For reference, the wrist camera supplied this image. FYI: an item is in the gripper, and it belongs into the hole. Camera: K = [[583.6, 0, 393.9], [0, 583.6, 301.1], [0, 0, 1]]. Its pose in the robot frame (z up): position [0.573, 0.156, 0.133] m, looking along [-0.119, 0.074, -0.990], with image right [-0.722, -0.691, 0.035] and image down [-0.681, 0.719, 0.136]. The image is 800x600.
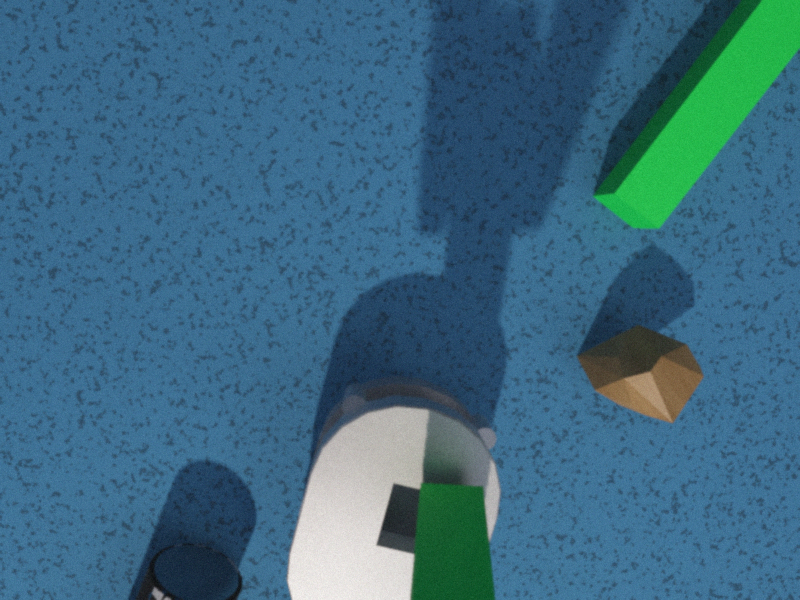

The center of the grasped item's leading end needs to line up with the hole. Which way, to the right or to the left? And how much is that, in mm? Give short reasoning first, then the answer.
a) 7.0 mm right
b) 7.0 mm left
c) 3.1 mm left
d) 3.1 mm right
Tip at (451, 512), hole at (417, 522)
Gap along the axis ≈ 3.0 mm
Pushed straight in, it lands at (449, 505)
Its miss has a component of 34.3 px to the right
Scale that way ≈ 4.93 px/mm
Offset = 34.3 / 4.93 = 7.0 mm
So: b
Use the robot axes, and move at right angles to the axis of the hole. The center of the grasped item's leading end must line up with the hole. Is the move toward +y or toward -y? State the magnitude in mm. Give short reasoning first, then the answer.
Move to the right ≈ -7.0 mm, along [-0.57, -0.82, 0.00]
Move further from the camera ≈ 2.2 mm, along [-0.82, 0.57, 0.00]
y: -7.0 × -0.82 + 2.2 × 0.57 = 7.0 mm
So: +y, 7.0 mm
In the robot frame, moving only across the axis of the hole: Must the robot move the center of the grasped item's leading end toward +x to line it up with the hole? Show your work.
Move to the right ≈ -7.0 mm, along [-0.57, -0.82, 0.00]
Move further from the camera ≈ 2.2 mm, along [-0.82, 0.57, 0.00]
x: -7.0 × -0.57 + 2.2 × -0.82 = 2.2 mm
So: yes
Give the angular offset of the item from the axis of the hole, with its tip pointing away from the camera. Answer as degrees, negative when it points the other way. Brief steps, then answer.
If it were straight, the item would be seen about 29° from end-on
It's seen about 32° from end-on
Its tail end leans 32 - 29 = 3° further from the camera, so its tip points nearer to the camera
So: -3
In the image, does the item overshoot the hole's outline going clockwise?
No.
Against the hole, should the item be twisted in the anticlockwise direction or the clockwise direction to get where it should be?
clockwise
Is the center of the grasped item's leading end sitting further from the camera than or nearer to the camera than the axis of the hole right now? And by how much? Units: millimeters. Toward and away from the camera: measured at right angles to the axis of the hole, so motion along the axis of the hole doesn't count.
nearer, 2.2 mm
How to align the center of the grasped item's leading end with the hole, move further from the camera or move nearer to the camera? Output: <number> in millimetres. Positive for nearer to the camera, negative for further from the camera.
-2.2
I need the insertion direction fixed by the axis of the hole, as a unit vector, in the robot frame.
[0.00, 0.00, -1.00]
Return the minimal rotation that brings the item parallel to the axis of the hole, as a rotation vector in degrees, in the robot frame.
[8, -2, 0]
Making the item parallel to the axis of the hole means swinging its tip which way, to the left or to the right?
left
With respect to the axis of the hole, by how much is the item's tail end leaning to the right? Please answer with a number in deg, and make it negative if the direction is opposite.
-8
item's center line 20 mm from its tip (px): (451, 581)
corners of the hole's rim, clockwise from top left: (393, 482), (459, 498), (441, 560), (375, 545)
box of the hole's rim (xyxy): [375, 482, 459, 560]
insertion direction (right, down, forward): [-0.04, -0.14, 0.99]
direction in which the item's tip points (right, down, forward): [0.09, -0.21, 0.97]
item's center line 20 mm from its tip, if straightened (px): (467, 573)
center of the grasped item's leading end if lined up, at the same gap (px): (418, 529)
